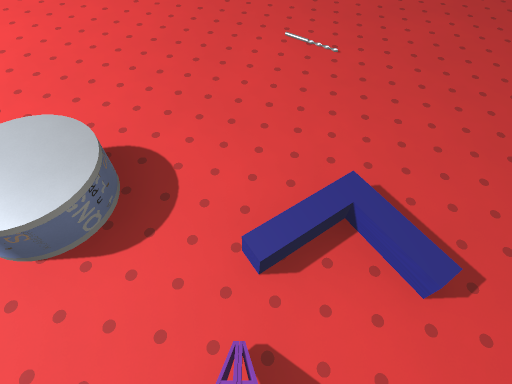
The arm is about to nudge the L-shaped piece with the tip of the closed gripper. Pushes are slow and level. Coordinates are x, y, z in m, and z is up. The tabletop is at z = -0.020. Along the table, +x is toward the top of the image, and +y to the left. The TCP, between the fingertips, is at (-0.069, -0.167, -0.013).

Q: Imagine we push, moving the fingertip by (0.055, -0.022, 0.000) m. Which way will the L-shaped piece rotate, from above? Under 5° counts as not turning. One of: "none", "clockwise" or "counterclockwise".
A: clockwise

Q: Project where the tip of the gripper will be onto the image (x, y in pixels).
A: (280, 242)

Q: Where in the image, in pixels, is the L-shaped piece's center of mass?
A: (345, 228)

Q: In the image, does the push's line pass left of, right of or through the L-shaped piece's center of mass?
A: Left of it

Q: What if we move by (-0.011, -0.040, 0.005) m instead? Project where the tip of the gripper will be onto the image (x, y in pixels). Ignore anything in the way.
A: (328, 373)
